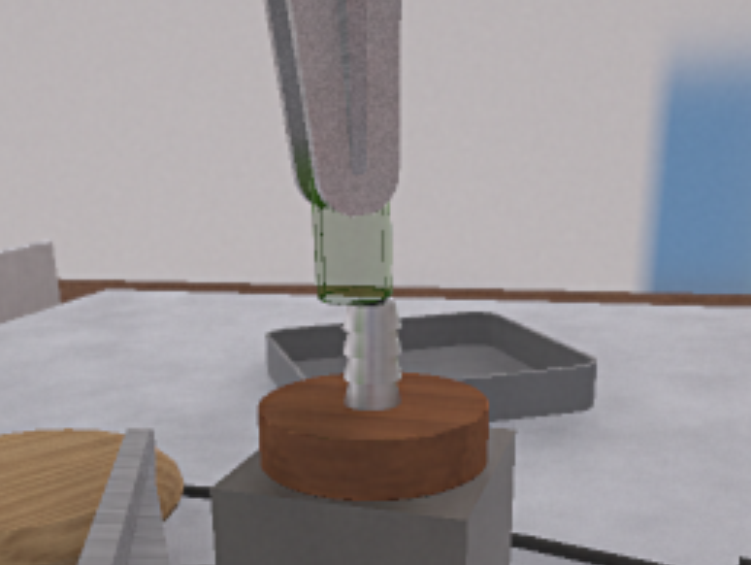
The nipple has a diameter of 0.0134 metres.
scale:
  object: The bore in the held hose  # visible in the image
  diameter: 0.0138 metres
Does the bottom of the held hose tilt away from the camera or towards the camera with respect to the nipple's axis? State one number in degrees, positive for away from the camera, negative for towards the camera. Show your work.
If it were straight, the held hose would be seen about 79° from end-on
It's seen about 76° from end-on
Its top leans 79 - 76 = 3° towards the camera, so its bottom points away from the camera
Answer: 3
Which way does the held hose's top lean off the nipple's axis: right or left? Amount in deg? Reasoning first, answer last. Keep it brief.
Bottom at (354,295)
10 mm back along its center line: (352,251)
If it were straight, that would be at (354,251)
The difference has a component of 1.1 px left
At about 4.52 px/mm, that's 1.1 / 4.52 = 0.2 mm
Its top leans asin(0.2 / 10) = 1° that way, so its bottom points right
Answer: 1 deg left
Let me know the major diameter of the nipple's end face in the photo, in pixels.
47
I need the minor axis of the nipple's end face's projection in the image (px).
9
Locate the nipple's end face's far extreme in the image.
(371,298)
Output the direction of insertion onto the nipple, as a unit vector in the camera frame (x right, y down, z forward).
[0.05, 0.94, 0.34]
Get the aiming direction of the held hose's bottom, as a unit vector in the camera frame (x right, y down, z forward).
[0.08, 0.91, 0.40]
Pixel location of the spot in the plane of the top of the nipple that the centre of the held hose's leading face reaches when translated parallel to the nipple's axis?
(355,300)
